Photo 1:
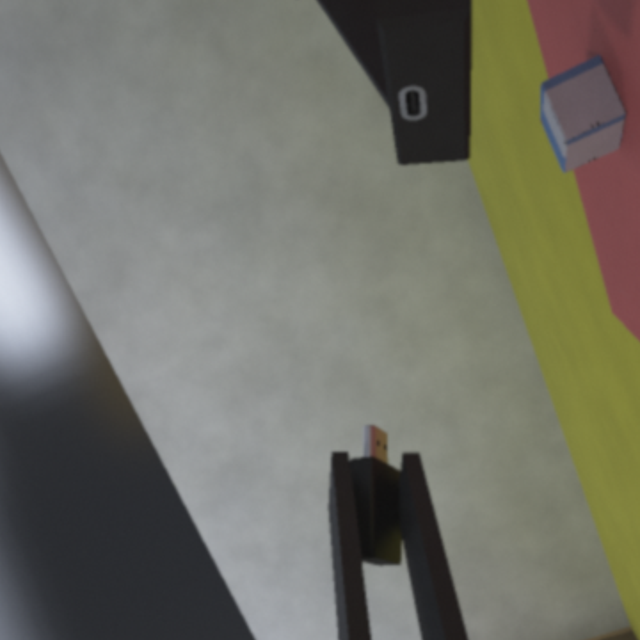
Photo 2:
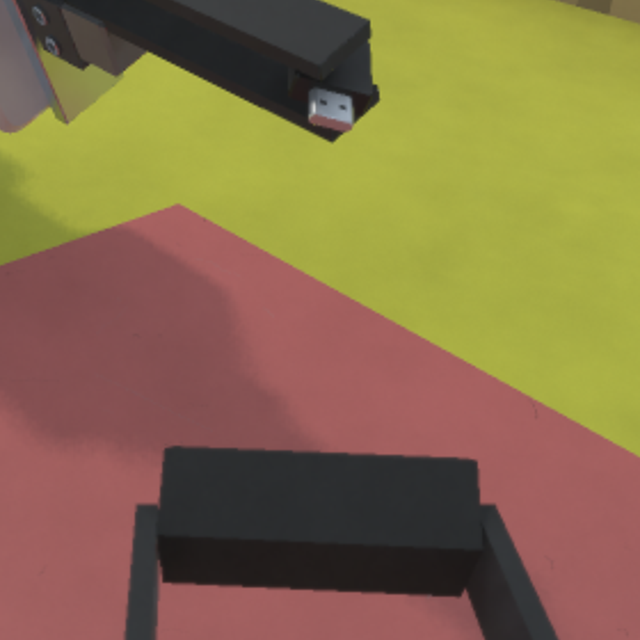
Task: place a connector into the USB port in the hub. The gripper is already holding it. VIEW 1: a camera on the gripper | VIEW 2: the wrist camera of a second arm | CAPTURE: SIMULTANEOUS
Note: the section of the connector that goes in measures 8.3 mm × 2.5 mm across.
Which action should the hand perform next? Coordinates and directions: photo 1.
Swing the connector's tail end 2° left, pivoting on its tip. Twist it 16° clockwise, as seen from its tail end. Move the connector 5.4 mm right and 1.7 mm toward the camera. Then guide it straight in.
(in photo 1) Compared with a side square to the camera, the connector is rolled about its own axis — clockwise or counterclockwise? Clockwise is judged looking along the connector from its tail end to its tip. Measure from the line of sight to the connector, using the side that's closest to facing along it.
Counterclockwise
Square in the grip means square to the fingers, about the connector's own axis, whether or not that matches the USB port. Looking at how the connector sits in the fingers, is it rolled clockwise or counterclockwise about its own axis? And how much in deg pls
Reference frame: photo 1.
29° counterclockwise
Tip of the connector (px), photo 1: (375, 429)
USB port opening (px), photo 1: (413, 103)
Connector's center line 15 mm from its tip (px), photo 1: (376, 505)
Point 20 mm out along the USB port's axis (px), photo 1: (410, 195)
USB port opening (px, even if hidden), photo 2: (315, 464)
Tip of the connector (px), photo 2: (330, 123)
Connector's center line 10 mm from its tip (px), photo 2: (330, 86)
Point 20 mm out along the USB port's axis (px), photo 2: (317, 359)
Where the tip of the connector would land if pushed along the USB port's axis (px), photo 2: (325, 446)
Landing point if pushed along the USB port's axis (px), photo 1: (386, 109)
